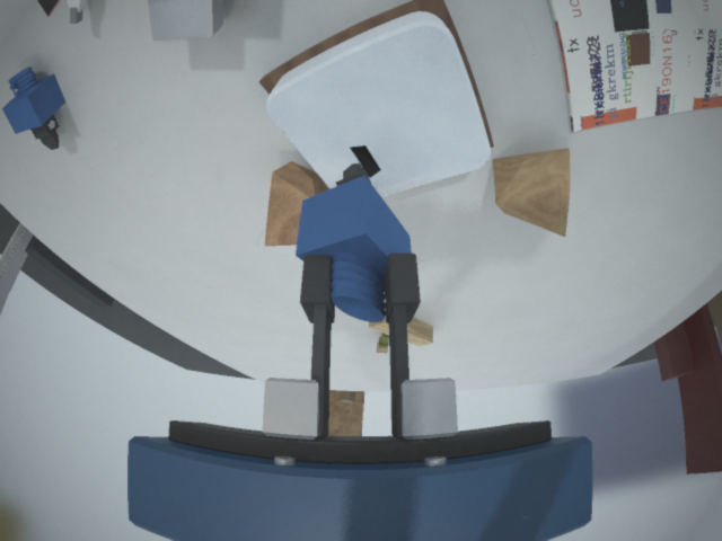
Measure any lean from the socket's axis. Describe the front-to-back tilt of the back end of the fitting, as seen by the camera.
Leaning away from the camera
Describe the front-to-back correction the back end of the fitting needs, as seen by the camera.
Leaning toward the camera
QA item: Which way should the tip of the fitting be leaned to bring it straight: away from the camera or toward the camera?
The tip should be leaned 4° away from the camera.
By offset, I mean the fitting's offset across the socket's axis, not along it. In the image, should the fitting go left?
No
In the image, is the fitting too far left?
Yes
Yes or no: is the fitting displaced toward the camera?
No
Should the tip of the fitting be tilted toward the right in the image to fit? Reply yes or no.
yes
